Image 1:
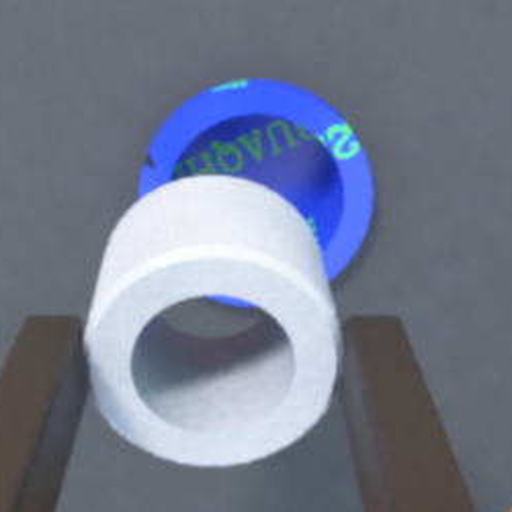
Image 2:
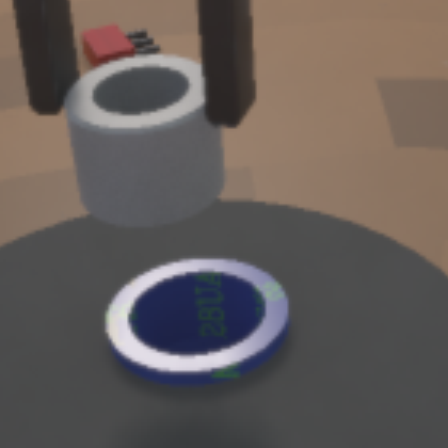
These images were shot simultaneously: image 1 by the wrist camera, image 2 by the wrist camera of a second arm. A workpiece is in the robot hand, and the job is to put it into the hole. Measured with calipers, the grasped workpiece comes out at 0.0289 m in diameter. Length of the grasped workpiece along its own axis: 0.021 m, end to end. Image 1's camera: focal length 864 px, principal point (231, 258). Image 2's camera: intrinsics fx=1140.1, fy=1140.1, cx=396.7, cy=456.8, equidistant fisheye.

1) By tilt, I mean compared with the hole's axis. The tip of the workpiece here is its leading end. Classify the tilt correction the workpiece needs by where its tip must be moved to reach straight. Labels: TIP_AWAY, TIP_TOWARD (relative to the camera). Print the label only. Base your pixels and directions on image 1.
TIP_AWAY
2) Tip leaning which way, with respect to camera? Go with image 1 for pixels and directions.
Toward the camera.
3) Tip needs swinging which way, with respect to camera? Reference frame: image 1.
Away from the camera.
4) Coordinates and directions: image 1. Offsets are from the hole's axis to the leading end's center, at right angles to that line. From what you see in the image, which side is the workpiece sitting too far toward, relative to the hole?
The left
